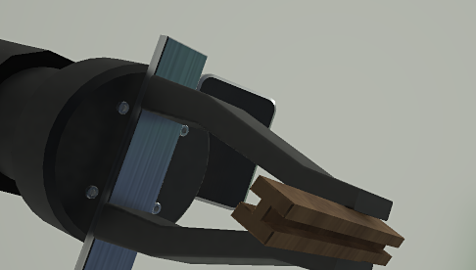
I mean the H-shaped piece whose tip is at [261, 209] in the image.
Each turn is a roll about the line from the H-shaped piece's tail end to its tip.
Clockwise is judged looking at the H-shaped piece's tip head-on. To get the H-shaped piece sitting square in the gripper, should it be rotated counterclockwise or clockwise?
Counterclockwise
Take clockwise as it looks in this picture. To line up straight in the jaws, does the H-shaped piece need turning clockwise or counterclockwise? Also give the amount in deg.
Counterclockwise, 19 degrees
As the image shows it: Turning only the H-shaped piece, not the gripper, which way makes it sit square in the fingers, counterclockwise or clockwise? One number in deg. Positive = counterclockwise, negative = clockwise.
+19
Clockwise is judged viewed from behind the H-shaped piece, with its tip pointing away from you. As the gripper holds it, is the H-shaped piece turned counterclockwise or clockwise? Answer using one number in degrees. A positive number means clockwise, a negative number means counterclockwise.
-19
